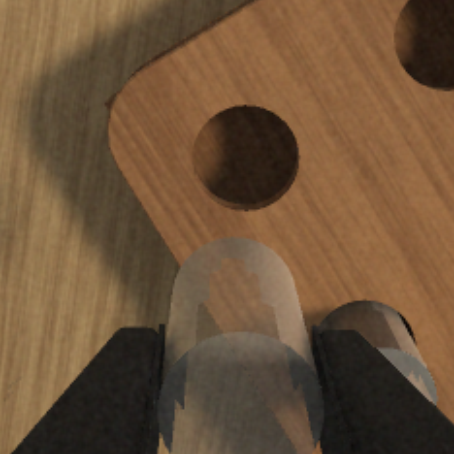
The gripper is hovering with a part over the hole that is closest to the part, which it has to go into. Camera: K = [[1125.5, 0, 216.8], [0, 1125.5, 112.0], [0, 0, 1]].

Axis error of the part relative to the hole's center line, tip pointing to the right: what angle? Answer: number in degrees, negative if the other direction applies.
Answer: 0
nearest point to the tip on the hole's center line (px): [254, 208]
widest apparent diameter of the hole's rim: 107 px
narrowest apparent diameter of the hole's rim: 105 px
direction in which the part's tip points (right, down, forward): [0.00, -0.12, 0.99]
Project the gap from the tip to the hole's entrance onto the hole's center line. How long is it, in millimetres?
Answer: Can't tell exactly when looking along the axis: roughly 38 to 60 mm. A side view would settle it.
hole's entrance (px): [245, 158]
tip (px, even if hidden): [234, 295]
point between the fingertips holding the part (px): [237, 361]
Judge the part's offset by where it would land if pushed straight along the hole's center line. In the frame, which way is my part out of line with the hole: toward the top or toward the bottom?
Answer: bottom
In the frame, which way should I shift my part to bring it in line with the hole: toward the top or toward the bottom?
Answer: top
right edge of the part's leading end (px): [289, 295]
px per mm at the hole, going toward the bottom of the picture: 5.4
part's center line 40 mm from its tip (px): [240, 398]
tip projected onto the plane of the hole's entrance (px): [230, 227]
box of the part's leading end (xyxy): [179, 241, 288, 348]
